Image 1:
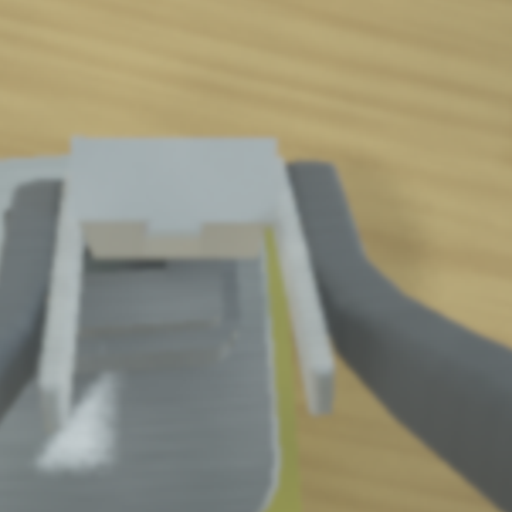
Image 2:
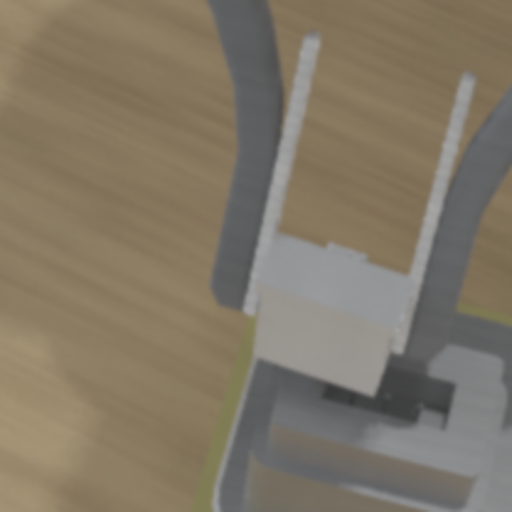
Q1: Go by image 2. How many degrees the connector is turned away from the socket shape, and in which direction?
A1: 4° clockwise

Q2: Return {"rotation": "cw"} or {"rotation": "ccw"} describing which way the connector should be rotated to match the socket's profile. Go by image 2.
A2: {"rotation": "ccw"}

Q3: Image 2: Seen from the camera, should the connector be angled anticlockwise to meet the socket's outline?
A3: Yes

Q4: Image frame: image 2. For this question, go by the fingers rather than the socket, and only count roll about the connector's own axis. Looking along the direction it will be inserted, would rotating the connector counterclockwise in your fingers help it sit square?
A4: Yes

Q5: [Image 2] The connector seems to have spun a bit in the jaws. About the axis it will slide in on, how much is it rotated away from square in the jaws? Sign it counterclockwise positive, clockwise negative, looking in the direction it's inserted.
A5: -4°

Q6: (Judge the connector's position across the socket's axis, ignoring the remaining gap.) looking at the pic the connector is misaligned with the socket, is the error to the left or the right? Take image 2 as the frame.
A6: to the left

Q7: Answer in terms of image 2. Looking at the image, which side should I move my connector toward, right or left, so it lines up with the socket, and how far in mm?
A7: Right, 9 mm
